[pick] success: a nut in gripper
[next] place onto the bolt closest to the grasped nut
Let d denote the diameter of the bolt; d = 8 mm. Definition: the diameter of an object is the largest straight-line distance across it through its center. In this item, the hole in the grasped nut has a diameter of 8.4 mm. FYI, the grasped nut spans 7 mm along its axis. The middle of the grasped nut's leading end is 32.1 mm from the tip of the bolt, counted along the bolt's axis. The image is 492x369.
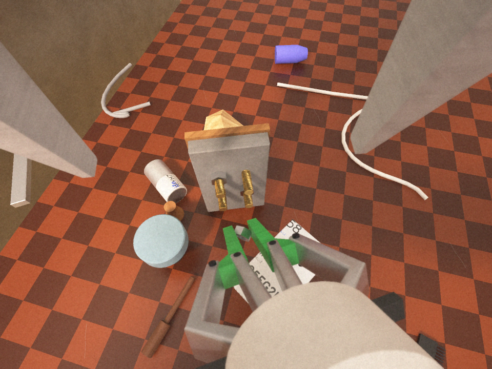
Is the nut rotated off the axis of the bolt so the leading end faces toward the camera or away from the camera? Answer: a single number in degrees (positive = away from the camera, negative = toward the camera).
-2.6

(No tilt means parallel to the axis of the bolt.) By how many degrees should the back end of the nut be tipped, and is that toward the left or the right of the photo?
31.0°, toward the right.

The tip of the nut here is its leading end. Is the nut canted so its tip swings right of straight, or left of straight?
Right
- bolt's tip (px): [248, 192]
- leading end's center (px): [244, 229]
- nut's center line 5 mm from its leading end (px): [241, 235]
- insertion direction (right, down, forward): [-0.13, -0.86, 0.49]
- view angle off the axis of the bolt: 61.5 degrees
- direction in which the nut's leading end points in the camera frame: [0.40, -0.83, 0.39]
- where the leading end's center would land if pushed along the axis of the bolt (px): [239, 193]
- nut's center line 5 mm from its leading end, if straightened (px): [245, 235]
